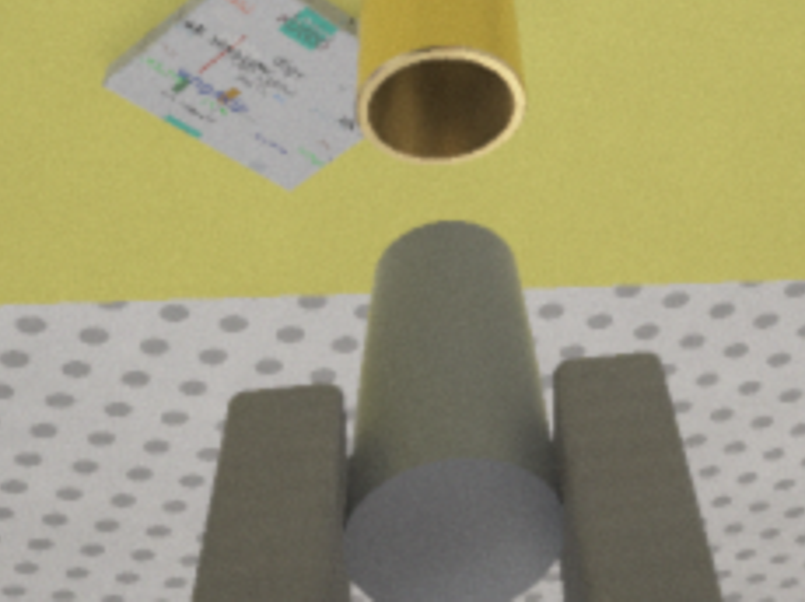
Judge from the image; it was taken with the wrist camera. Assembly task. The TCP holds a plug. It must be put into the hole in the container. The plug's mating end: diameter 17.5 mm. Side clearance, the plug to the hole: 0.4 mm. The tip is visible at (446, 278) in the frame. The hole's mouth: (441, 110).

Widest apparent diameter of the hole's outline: 149 px
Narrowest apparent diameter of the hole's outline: 101 px
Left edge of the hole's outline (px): (367, 115)
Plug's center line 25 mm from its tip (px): (454, 514)
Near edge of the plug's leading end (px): (444, 220)
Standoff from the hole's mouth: 20.2 mm
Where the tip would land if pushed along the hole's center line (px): (440, 126)
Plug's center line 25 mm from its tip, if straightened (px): (455, 550)

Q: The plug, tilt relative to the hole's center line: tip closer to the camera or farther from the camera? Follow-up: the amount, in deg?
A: Farther, 12°

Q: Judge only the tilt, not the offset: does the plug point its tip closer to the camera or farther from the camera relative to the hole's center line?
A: Farther

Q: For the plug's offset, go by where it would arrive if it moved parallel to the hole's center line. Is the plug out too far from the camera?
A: Yes
